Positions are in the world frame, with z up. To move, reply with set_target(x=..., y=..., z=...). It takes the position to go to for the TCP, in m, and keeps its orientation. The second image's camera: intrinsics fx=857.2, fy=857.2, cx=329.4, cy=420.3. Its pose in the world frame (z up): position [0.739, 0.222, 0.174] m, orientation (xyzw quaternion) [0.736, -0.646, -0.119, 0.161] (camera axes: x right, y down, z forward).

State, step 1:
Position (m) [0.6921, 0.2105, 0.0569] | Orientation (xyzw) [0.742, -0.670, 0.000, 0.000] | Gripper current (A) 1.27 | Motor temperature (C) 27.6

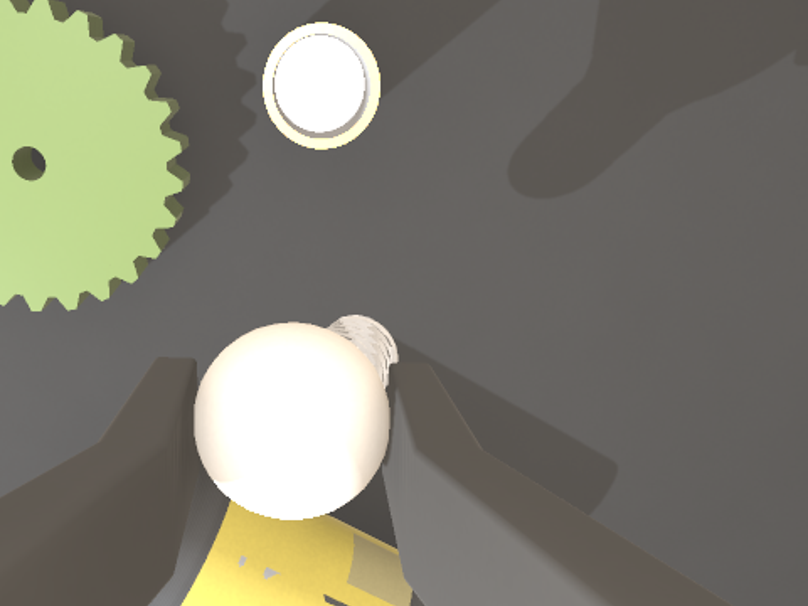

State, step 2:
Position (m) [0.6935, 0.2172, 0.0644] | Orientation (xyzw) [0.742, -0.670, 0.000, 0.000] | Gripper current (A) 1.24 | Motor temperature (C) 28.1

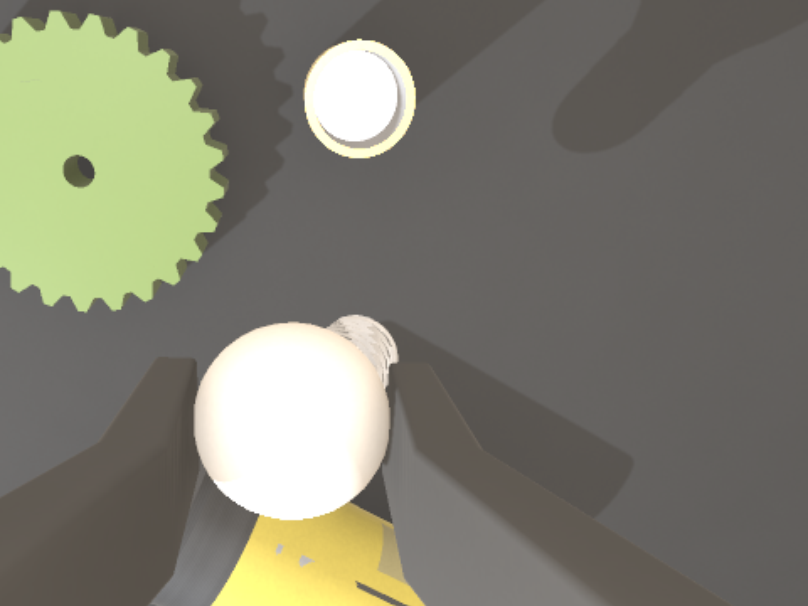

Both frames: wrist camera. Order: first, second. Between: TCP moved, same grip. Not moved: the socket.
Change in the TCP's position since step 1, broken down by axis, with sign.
[0.0014, 0.0067, 0.0075]
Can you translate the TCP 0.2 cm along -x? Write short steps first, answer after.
Now at [0.6935, 0.2172, 0.0644]
Move by [-0.0020, 0.0000, 0.0000]
x: 0.6935 - 0.0020 = 0.6915
y: 0.2172 + 0.0000 = 0.2172
z: 0.0644 + 0.0000 = 0.0644
Final answer: set_target(x=0.6915, y=0.2172, z=0.0644)
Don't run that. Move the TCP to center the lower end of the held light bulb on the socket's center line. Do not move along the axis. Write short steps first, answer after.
Now at [0.6935, 0.2172, 0.0644]
Move by [0.0387, 0.0048, 0.0000]
x: 0.6935 + 0.0387 = 0.7322
y: 0.2172 + 0.0048 = 0.2220
z: 0.0644 + 0.0000 = 0.0644
Final answer: set_target(x=0.7322, y=0.2220, z=0.0644)
